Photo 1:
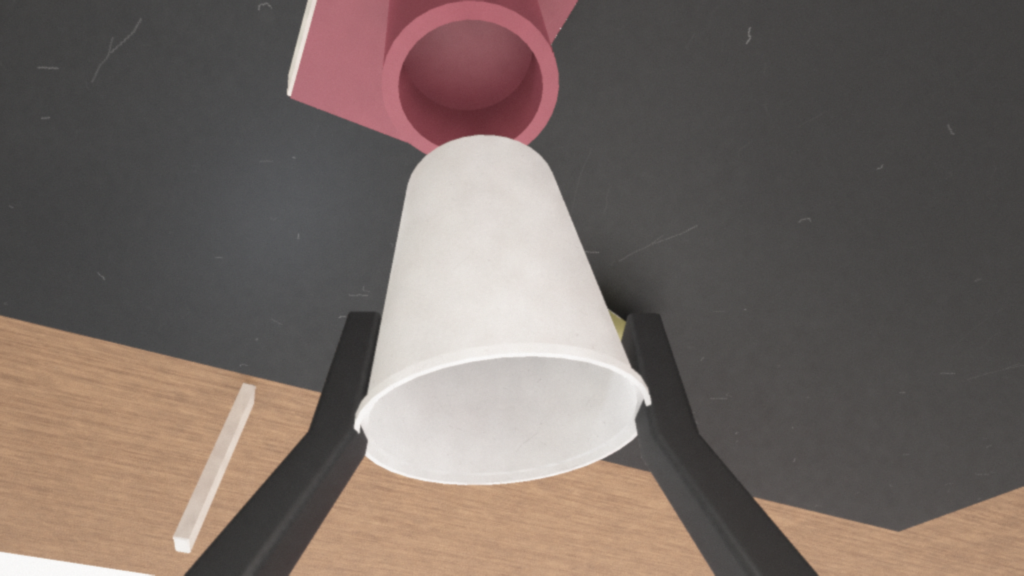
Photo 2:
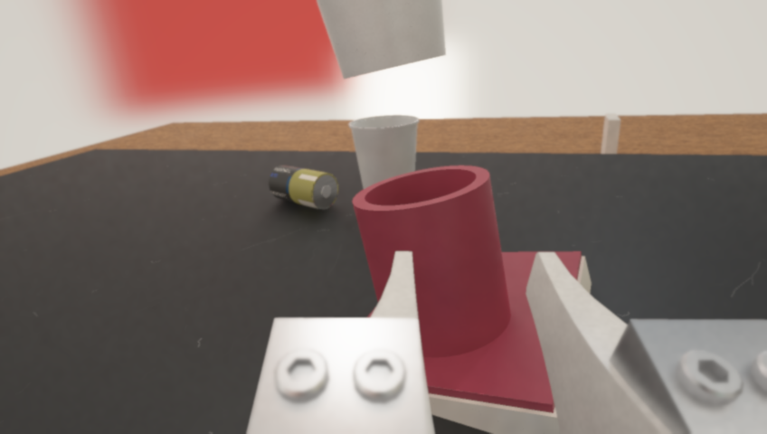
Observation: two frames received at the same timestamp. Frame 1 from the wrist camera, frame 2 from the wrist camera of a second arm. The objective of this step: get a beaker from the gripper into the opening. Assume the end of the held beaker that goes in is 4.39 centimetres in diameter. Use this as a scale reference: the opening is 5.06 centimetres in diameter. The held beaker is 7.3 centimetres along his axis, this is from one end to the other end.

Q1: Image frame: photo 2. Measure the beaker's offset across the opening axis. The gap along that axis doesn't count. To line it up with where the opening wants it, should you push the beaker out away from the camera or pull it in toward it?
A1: Pull in
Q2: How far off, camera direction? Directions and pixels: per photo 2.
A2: 3.3 mm too far from the camera.
